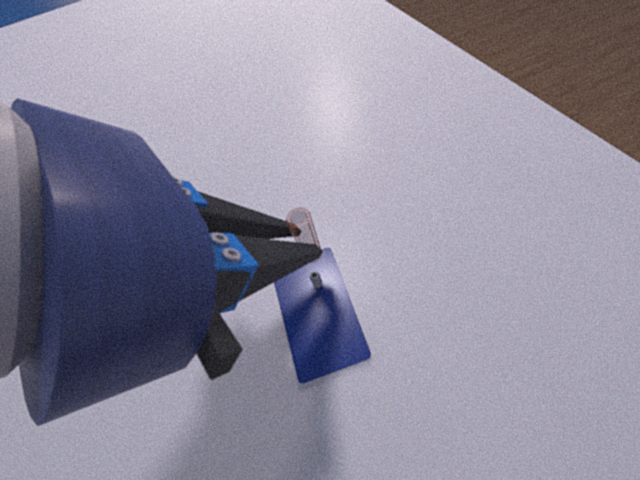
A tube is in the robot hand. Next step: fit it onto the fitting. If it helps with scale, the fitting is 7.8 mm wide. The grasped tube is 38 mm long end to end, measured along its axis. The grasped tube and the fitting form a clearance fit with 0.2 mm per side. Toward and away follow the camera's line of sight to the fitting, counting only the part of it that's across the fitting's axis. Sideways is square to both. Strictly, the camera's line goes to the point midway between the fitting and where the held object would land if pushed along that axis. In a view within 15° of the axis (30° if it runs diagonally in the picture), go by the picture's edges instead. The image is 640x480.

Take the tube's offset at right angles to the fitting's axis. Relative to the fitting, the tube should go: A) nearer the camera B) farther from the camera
A
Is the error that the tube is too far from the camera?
Yes
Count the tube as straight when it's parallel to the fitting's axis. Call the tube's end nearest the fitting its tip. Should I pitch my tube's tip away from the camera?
Yes.
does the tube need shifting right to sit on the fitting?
no
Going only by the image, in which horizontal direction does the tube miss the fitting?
Rightward
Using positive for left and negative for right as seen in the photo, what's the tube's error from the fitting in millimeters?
-4.2 mm
